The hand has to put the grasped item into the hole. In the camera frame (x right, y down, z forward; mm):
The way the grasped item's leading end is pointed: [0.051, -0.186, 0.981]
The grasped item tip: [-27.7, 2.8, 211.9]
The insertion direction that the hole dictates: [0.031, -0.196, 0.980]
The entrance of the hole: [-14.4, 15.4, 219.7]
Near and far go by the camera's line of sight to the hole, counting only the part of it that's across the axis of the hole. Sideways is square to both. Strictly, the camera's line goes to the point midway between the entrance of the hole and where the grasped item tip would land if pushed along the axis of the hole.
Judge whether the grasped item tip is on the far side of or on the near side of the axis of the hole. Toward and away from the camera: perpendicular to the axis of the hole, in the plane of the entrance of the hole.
Near side

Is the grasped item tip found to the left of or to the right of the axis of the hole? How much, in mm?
18.1 mm left

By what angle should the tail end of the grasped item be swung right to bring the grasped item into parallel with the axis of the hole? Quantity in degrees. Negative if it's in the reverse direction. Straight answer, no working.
1.3
